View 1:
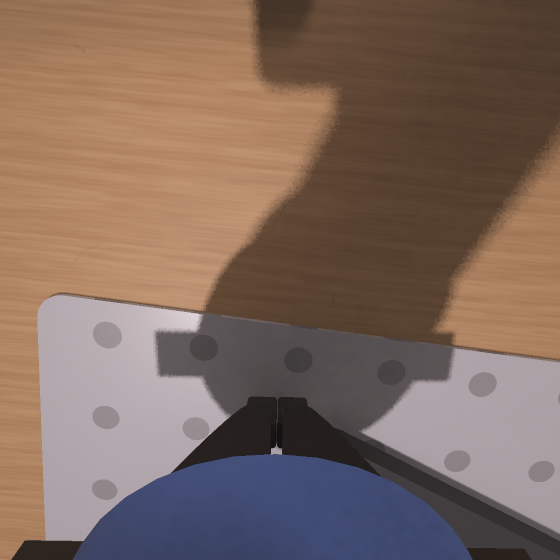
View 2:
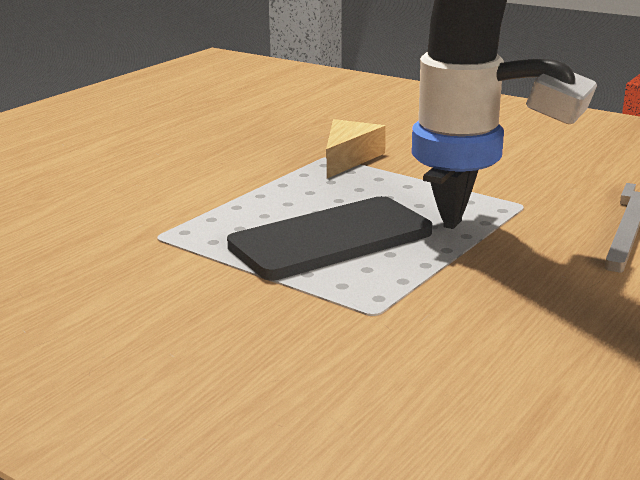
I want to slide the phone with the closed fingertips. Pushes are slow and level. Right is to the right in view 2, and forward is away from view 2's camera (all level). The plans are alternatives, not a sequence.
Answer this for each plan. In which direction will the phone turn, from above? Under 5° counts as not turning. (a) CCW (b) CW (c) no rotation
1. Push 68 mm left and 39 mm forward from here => a
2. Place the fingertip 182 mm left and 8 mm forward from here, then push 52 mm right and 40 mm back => a
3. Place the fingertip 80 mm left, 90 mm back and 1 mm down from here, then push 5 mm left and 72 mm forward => a
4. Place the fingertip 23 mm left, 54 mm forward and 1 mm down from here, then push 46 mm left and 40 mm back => c
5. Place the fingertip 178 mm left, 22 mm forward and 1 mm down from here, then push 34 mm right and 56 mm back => a
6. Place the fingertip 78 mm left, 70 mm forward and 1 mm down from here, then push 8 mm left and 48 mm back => b
